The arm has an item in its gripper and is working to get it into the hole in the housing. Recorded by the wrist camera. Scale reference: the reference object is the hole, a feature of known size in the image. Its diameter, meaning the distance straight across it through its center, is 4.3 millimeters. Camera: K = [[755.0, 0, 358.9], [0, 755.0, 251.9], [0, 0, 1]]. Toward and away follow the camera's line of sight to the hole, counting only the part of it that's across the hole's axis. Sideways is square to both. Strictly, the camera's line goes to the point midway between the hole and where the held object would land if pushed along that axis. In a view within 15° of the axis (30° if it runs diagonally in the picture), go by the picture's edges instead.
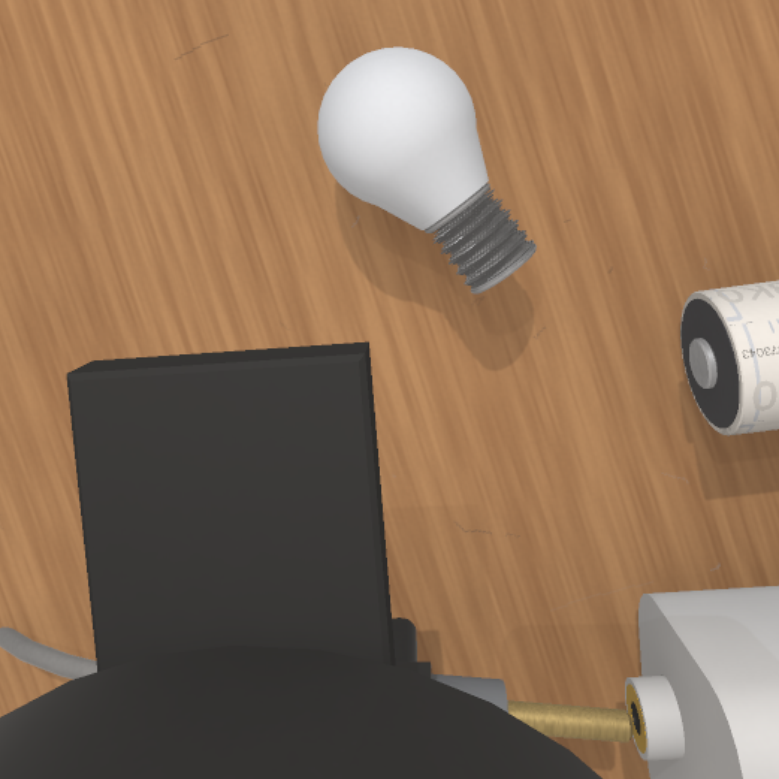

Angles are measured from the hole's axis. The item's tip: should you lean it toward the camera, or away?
toward
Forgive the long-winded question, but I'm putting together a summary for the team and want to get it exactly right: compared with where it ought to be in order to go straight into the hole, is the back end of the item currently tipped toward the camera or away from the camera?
Toward
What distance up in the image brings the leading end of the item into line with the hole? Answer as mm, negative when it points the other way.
1.0
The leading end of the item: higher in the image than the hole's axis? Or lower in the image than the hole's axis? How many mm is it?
Lower, 1.0 mm
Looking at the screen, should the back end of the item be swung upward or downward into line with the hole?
downward
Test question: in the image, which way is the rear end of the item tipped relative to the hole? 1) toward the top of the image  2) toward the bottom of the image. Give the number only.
1
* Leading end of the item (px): (629, 726)
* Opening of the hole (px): (636, 718)
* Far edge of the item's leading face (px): (626, 726)
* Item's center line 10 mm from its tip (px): (559, 720)
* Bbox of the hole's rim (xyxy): [631, 700, 641, 735]
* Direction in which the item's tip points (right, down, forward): [1.00, 0.06, -0.03]
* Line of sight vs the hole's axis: 77 degrees
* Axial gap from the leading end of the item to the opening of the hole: 1.5 mm
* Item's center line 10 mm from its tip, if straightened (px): (559, 729)
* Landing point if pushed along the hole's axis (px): (640, 725)
